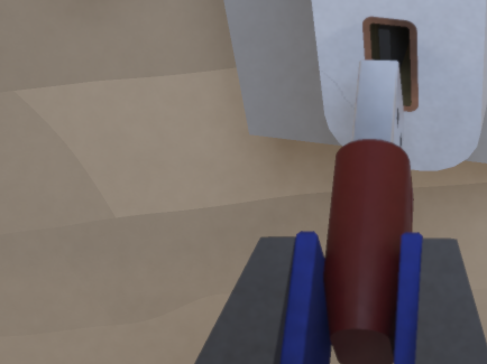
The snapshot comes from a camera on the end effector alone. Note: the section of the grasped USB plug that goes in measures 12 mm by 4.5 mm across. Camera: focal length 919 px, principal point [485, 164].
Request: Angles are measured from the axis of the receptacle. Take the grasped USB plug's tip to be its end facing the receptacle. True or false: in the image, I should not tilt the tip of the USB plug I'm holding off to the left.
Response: True
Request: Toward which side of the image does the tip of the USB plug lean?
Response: Left
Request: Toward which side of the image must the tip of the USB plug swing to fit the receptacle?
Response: Right
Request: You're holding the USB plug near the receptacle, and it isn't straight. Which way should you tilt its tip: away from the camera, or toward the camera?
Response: away
